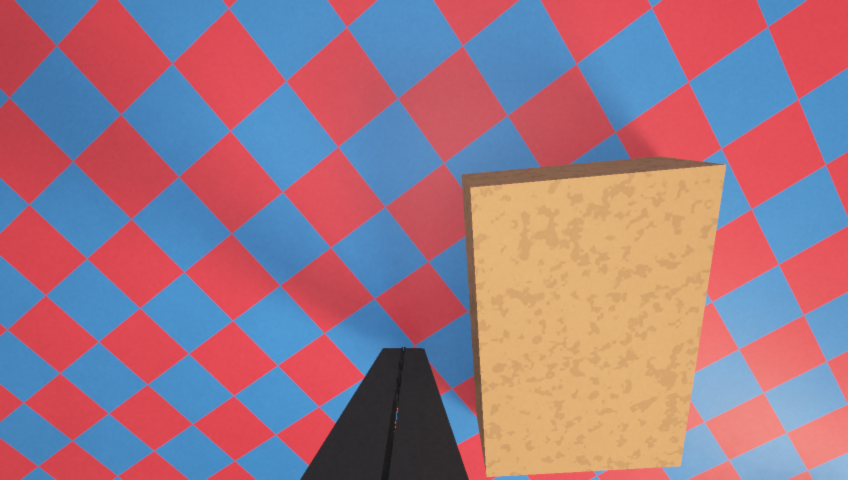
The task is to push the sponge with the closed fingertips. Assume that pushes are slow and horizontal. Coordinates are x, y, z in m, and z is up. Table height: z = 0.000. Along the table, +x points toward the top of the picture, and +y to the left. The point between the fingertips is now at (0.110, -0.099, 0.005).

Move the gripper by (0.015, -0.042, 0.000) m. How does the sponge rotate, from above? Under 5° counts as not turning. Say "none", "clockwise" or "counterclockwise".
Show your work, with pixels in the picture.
The push goes from (404, 352) to (516, 319).
In the picture, it goes mostly right.
The center of mass is at (571, 320). Projected to the push's height, it's at (561, 307).
The push's line passes through the center of mass.
Pushing right, through the center of mass, slides it with almost no turn.
Answer: none
